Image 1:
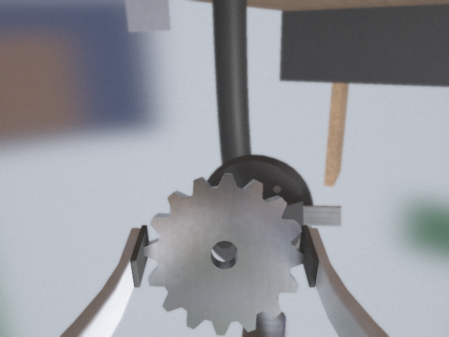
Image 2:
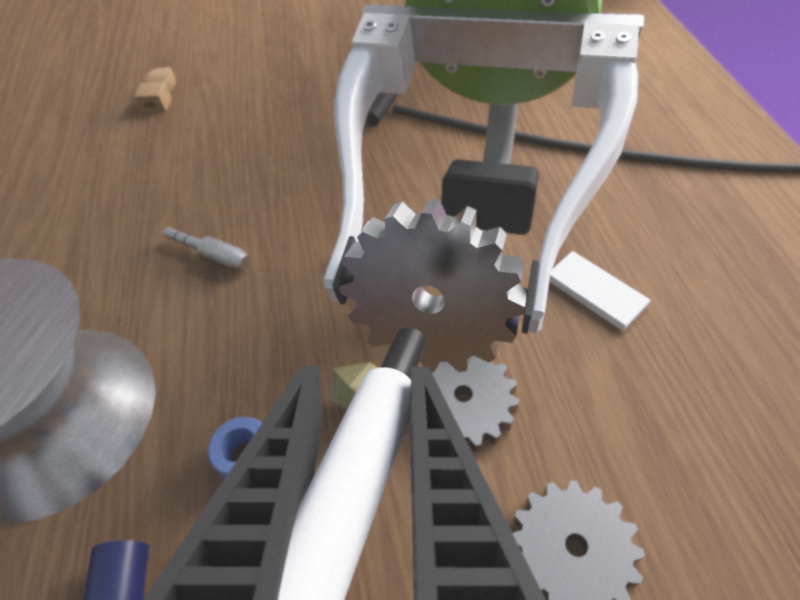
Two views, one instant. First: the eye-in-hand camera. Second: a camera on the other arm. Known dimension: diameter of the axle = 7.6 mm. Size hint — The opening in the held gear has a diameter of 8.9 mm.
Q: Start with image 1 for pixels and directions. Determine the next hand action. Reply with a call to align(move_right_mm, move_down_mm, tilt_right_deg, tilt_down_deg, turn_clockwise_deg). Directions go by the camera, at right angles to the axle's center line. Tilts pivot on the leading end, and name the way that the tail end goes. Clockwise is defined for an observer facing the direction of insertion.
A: align(0.0, 0.1, 0, -2, 0)

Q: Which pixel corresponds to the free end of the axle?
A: (224, 238)

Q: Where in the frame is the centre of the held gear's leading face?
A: (224, 248)

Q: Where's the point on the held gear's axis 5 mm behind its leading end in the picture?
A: (224, 252)

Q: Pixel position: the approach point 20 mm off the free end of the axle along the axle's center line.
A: (224, 249)

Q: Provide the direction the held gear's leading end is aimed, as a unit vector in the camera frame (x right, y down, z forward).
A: [0.00, -0.01, 1.00]

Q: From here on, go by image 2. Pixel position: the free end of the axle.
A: (410, 340)

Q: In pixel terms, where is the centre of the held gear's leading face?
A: (428, 299)

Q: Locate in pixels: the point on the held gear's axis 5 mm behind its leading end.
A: (432, 290)

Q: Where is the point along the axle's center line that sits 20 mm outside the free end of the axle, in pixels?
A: (429, 297)

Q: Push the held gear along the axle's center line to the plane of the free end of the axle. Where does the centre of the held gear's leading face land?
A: (410, 341)

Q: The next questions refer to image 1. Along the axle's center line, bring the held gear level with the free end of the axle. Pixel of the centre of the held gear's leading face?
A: (224, 238)
